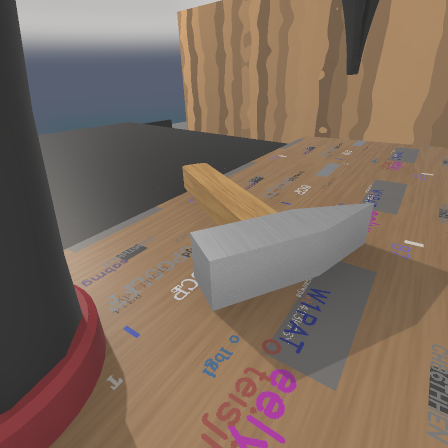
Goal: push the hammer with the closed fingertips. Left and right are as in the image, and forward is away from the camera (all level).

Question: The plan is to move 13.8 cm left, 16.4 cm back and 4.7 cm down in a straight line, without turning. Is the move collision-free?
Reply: Yes.
